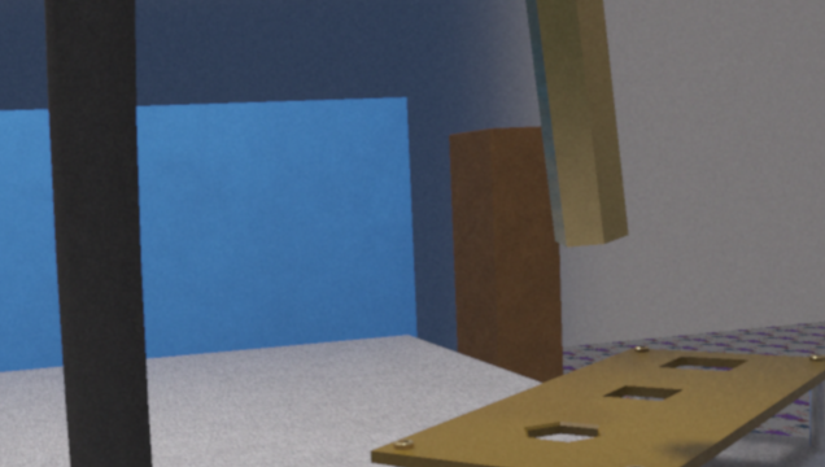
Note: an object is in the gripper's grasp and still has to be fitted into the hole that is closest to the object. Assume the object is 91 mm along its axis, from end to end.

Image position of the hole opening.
[563, 431]
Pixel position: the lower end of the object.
[591, 238]
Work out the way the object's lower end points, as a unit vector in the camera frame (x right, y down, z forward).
[0.17, 0.95, 0.25]
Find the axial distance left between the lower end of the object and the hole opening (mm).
45.4 mm
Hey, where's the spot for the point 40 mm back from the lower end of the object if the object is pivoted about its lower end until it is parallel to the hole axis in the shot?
[587, 57]
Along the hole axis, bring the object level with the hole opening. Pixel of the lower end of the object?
[596, 435]
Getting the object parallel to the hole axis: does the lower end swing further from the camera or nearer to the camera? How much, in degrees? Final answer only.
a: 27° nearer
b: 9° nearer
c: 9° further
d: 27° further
b
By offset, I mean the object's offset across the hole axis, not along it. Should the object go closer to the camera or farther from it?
Farther
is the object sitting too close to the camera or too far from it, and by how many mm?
too close to the camera, 4.0 mm
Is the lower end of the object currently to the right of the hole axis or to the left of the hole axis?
Right
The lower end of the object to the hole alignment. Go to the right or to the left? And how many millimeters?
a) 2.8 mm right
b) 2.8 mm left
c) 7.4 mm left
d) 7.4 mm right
c
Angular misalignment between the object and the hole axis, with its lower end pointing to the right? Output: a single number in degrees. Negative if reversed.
+5
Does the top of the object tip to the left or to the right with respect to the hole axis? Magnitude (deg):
Left, 5°
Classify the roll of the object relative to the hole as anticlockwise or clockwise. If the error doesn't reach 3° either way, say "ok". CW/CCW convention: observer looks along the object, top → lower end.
Anticlockwise
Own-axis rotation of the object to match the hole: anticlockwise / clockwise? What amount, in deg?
Clockwise, 12°
